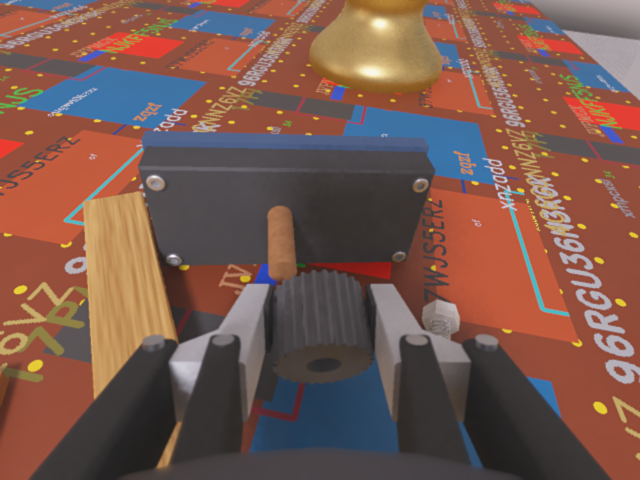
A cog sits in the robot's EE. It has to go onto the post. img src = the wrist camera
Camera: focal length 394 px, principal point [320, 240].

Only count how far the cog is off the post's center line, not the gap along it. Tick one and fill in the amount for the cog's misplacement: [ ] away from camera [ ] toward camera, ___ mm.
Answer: Toward camera, 0.9 mm

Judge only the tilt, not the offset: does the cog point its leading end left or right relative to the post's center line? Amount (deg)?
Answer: right, 1°

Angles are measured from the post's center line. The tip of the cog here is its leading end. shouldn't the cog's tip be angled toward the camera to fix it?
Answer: no

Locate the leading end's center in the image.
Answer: [317, 296]

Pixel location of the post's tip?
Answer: [282, 271]

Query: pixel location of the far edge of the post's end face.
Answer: [283, 281]

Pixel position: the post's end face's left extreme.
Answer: [268, 273]

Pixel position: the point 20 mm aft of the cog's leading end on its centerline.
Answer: [323, 356]

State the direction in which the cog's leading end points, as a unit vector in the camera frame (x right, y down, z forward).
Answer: [-0.08, -0.77, 0.64]

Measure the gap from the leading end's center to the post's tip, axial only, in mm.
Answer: 12.7 mm

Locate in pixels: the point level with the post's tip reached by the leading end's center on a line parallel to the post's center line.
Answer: [313, 267]
